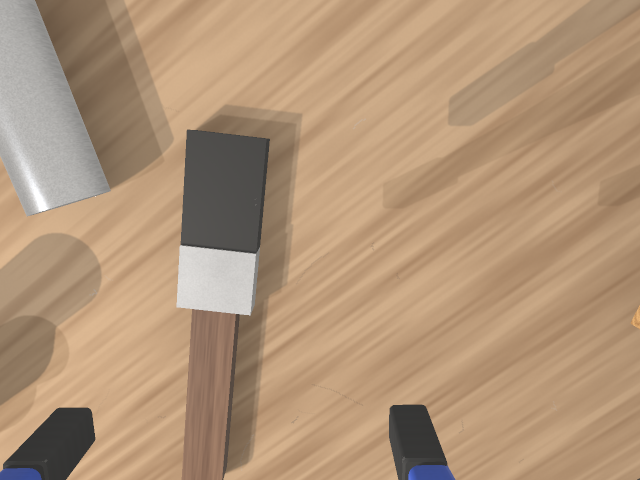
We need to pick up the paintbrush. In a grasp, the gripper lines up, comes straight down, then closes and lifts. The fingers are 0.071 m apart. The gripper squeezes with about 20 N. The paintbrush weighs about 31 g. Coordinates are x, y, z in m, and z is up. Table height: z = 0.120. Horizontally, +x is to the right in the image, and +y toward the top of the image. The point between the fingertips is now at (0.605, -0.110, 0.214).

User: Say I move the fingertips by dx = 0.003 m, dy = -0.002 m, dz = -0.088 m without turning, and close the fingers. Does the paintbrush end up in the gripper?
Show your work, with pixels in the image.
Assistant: Open fingertips: (199, 304) and (368, 303)
Their height above the table: 0.006 m
Way in: a finger hits the paintbrush at (194, 308).
Answer: No.
